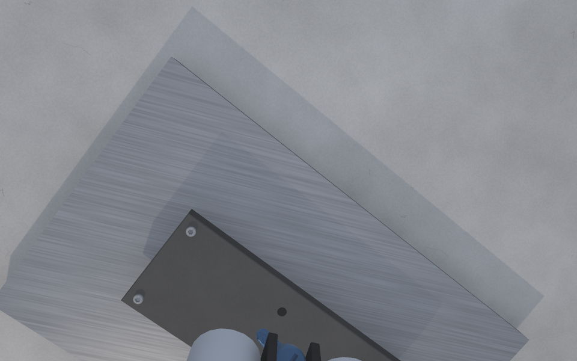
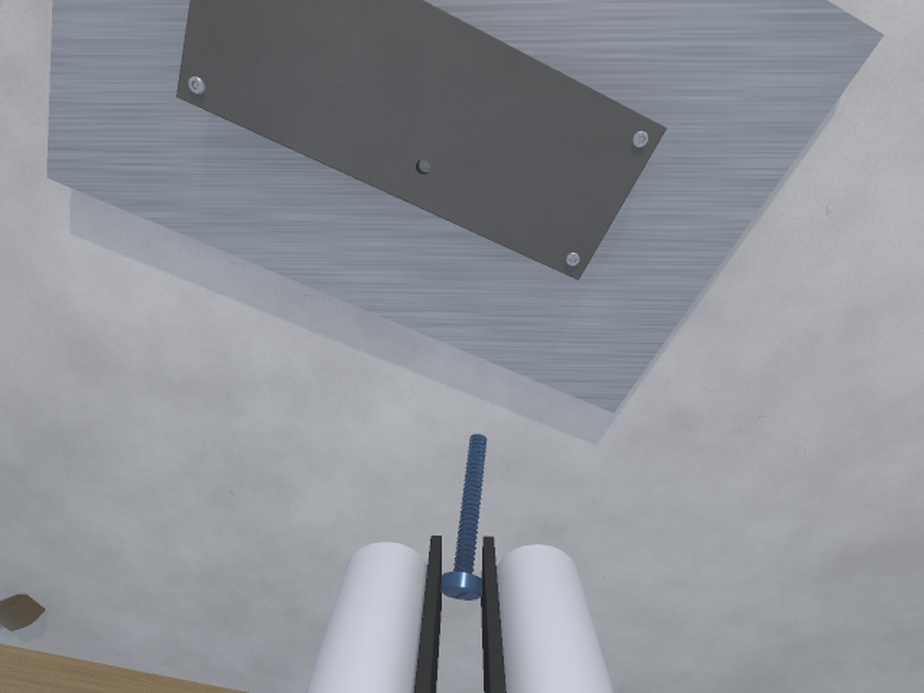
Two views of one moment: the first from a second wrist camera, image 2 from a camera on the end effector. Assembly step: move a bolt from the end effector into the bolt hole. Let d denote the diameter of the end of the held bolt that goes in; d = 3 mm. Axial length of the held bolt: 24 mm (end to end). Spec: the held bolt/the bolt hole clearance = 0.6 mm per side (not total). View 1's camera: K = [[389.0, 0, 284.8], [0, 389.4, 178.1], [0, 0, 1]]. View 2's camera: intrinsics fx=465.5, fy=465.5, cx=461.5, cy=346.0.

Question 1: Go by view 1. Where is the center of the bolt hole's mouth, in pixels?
(281, 311)
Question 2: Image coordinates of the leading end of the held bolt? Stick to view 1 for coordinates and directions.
(262, 335)
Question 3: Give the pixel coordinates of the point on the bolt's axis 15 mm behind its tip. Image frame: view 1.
(277, 351)
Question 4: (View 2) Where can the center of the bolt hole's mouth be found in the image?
(422, 167)
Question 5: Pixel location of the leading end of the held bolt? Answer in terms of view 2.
(478, 437)
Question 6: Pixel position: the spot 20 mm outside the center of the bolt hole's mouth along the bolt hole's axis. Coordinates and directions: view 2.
(413, 174)
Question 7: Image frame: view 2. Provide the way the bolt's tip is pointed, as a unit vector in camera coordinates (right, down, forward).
[0.12, -0.74, 0.66]
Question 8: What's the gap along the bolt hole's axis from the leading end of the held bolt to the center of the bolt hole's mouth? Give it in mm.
81.6 mm
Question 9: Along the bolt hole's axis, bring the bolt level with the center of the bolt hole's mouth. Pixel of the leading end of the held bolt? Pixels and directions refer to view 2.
(481, 284)
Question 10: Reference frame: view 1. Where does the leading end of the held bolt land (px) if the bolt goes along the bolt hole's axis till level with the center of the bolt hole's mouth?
(262, 226)
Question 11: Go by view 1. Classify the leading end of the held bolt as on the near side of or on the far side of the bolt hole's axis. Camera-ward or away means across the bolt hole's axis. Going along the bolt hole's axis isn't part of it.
Near side
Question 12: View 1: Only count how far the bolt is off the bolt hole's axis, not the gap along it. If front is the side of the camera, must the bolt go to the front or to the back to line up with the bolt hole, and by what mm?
To the back, 39.5 mm.
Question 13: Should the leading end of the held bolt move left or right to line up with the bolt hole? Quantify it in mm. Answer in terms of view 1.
6.0 mm right
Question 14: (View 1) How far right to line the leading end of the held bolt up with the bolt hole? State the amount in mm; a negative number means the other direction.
6.0
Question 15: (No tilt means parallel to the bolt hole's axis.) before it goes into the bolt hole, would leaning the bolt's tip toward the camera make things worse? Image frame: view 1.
no
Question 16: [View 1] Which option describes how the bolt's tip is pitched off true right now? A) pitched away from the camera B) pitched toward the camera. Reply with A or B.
A
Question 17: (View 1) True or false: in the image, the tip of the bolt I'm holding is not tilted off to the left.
False
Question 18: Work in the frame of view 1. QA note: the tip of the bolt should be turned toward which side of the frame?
Right
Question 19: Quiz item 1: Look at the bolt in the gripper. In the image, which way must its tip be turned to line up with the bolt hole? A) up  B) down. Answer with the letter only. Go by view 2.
B
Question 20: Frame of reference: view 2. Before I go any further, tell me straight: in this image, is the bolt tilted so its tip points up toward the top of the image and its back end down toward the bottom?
Yes
